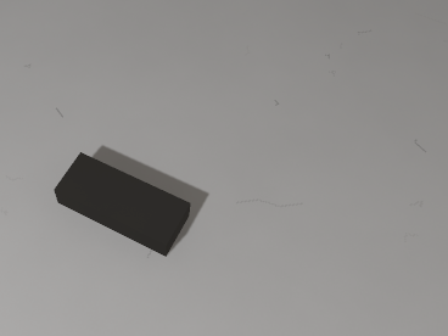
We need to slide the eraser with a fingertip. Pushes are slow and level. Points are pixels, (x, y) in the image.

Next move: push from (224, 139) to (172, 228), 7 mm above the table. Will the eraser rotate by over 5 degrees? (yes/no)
yes
